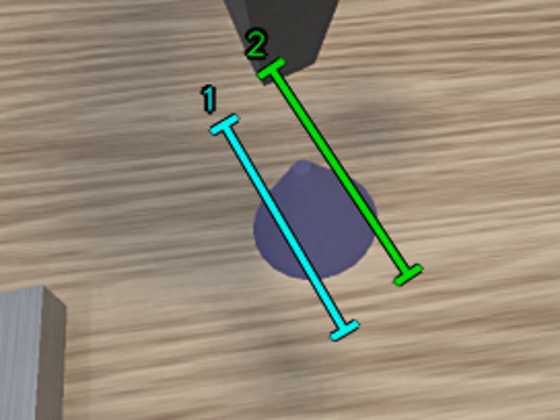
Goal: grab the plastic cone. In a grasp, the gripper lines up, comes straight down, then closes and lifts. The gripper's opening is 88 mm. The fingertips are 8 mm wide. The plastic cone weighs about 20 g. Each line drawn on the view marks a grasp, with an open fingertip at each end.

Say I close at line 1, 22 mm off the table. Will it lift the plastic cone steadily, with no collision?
No
